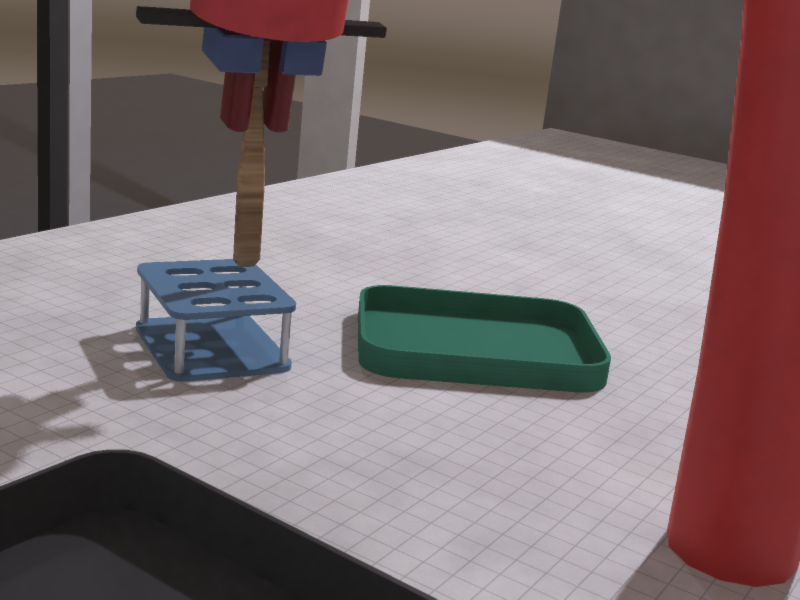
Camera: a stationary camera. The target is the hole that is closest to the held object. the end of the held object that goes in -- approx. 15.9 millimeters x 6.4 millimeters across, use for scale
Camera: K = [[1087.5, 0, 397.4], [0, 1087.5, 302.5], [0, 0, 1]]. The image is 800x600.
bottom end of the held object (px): (246, 265)
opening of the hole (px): (241, 283)
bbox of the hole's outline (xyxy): [222, 279, 260, 288]
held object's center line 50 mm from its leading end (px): (251, 180)
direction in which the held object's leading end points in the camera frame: [-0.10, 0.94, 0.33]
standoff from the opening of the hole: 8.7 mm
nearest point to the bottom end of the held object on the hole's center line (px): (242, 269)
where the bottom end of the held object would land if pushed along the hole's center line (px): (245, 280)
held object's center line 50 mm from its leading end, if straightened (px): (251, 180)

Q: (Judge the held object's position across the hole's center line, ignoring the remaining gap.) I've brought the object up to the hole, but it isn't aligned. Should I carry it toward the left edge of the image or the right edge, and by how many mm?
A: The left edge, 2.0 mm

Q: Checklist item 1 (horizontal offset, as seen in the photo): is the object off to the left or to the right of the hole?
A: Right

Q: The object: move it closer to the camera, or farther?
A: Closer

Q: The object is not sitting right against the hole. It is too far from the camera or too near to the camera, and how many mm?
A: Too far from the camera, by 6.8 mm.

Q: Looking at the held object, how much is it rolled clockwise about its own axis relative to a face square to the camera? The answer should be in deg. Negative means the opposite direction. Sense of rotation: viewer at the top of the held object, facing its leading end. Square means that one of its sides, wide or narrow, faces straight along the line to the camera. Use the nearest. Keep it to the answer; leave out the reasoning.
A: -20

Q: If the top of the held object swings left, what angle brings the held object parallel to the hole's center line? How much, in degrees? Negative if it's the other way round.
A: 0
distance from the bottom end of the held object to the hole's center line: 7.1 mm
